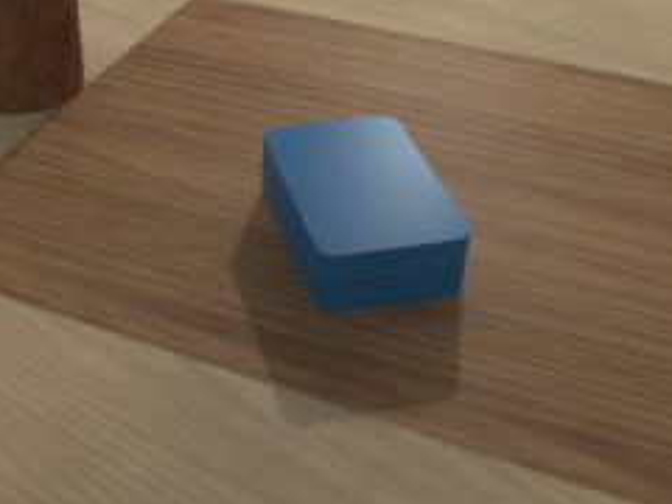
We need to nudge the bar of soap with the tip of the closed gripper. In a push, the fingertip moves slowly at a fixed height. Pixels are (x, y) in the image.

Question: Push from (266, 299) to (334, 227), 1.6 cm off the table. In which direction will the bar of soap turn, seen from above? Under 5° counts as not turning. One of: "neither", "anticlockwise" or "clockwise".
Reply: anticlockwise
